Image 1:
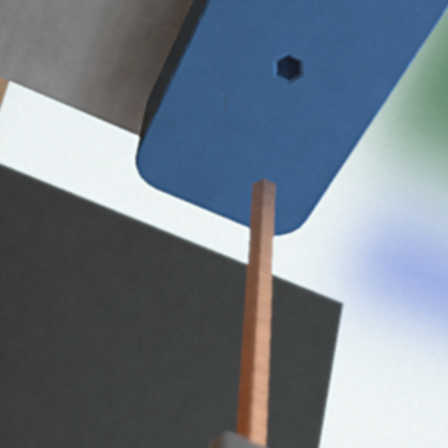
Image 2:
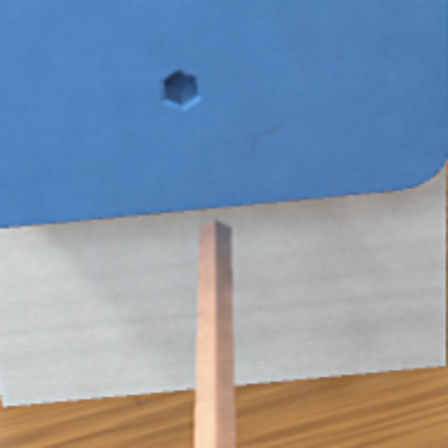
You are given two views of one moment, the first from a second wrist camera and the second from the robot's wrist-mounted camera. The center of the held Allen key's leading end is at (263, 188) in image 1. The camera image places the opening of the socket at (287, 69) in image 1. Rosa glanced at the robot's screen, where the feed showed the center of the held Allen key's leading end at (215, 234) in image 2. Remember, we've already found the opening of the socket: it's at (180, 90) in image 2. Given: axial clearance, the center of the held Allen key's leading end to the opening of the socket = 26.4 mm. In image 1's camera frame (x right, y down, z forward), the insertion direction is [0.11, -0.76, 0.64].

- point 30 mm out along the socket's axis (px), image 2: (187, 247)
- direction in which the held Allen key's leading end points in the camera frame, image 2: [0.00, -0.59, 0.81]
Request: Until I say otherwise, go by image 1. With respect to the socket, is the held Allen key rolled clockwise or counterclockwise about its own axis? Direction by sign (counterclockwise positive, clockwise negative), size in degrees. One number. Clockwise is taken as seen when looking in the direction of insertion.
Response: -5
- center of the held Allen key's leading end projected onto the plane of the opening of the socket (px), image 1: (272, 79)
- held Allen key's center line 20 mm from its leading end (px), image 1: (258, 286)
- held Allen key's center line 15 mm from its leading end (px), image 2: (215, 332)
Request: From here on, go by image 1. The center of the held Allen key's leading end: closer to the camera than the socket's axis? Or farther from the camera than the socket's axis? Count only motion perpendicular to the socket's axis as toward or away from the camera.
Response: farther
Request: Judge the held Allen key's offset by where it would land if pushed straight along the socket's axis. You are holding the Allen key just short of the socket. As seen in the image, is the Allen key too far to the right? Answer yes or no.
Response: No
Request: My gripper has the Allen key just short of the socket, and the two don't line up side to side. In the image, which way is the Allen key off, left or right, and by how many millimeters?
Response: Left, 2 mm
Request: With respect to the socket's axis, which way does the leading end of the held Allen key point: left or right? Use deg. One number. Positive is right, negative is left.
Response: -1
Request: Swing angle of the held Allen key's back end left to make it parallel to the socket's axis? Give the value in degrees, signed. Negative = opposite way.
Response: 1
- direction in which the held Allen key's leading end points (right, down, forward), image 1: [0.09, -0.74, 0.67]
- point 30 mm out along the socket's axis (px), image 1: (280, 195)
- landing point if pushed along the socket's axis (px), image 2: (205, 99)
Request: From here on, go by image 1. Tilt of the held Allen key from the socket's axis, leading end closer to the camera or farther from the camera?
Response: farther
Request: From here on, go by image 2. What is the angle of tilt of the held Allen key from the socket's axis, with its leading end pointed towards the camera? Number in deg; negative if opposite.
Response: 0
